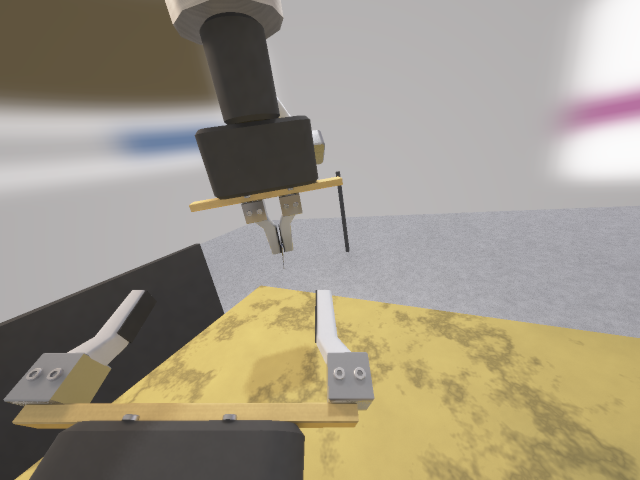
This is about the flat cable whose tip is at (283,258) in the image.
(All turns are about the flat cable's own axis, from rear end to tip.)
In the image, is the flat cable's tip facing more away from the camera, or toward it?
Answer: toward

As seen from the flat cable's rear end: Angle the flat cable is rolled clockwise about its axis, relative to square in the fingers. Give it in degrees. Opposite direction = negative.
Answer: -8
